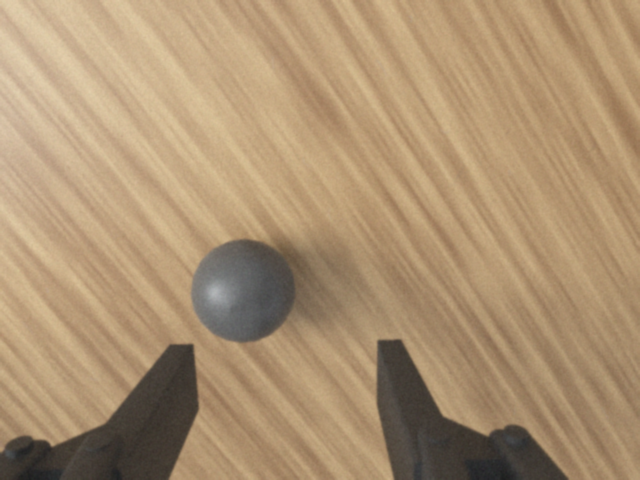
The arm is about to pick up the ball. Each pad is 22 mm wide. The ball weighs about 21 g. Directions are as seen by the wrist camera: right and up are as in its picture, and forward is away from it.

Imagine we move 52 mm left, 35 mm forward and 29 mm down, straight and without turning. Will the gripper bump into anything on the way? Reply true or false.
false
